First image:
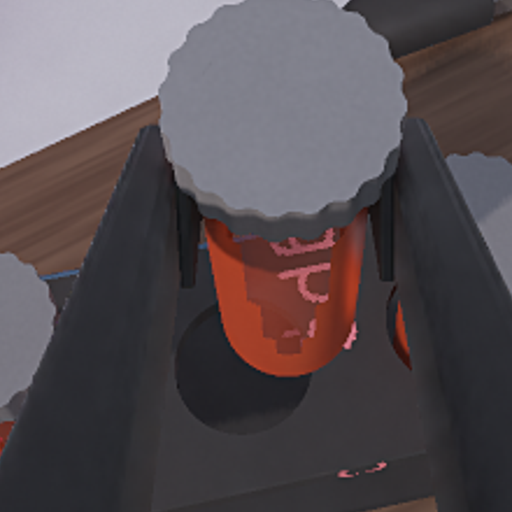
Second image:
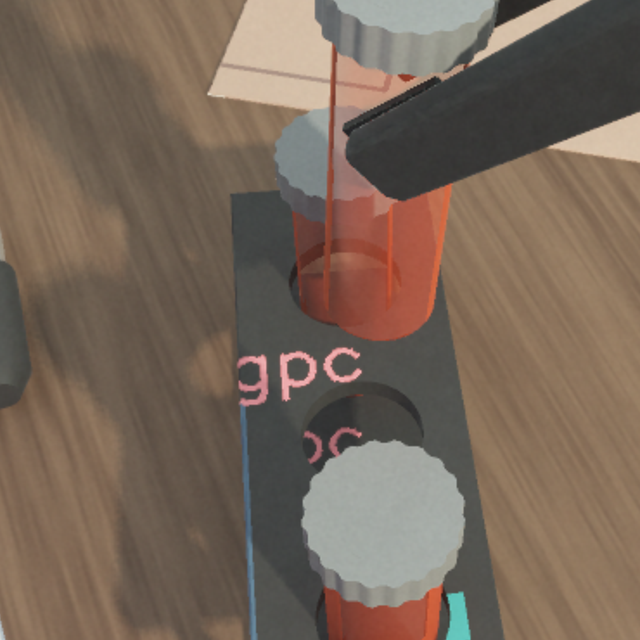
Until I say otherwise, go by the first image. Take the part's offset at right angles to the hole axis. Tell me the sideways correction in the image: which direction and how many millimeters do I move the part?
Left, 7 mm
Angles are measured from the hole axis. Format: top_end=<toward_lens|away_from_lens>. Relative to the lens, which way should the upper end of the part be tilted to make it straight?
top_end=away_from_lens
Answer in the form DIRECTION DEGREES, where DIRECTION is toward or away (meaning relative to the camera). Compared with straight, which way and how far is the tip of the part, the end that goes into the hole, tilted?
away 3
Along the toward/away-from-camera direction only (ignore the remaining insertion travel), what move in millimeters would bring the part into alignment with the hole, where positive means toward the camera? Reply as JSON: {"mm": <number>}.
{"mm": -3}
